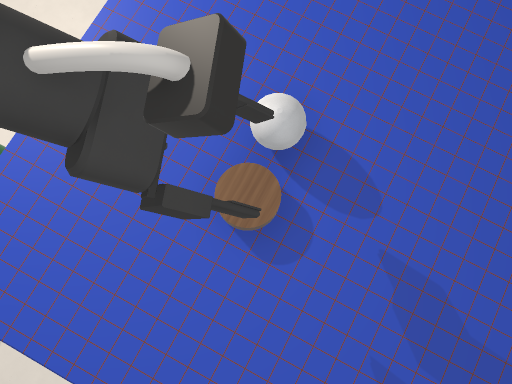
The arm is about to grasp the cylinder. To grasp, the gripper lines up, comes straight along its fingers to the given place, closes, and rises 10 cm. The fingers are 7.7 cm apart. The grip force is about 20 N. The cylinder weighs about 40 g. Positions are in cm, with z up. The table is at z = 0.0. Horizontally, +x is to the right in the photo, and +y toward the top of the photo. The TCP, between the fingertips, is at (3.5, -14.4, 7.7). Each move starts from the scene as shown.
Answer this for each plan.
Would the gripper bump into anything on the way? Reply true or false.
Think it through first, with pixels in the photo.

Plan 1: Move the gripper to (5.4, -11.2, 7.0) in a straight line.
Path of the gripper's tip: (258, 164) to (280, 130)
Height above the table: 7.7 cm to 7.0 cm
Nothing is in the way.
Answer: false

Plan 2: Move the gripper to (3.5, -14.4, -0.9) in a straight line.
Path of the gripper's tip: (258, 164) to (257, 187)
Height above the table: 7.7 cm to -0.9 cm
After 2.8 cm, a finger hits the ball at (260, 128).
Answer: true
